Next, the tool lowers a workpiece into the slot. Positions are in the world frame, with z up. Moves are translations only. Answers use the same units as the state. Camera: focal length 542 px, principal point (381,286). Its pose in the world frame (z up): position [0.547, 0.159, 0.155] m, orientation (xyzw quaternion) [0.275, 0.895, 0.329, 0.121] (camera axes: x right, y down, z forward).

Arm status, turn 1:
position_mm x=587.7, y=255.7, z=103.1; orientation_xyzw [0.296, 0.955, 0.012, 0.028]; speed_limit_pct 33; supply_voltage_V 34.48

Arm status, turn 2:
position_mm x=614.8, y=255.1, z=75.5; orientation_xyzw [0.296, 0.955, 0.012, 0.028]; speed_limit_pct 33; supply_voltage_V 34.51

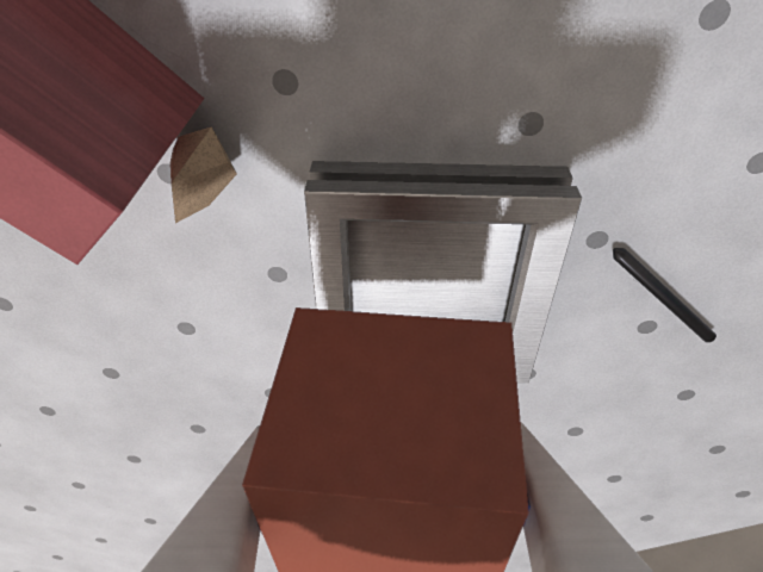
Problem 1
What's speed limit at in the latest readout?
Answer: 33%
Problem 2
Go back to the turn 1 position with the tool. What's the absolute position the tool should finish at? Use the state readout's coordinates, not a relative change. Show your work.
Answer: Now at x=614.8, y=255.1, z=75.5
Move by x=-27.1, y=0.6, z=27.6
x: 614.8 - 27.1 = 587.7
y: 255.1 + 0.6 = 255.7
z: 75.5 + 27.6 = 103.1
Answer: x=587.7, y=255.7, z=103.1
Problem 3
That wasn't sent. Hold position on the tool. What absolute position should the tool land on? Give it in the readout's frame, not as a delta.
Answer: x=614.8, y=255.1, z=75.5
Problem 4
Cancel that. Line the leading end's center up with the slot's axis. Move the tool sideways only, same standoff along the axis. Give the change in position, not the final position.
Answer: x=-6.5, y=8.7, z=0.0
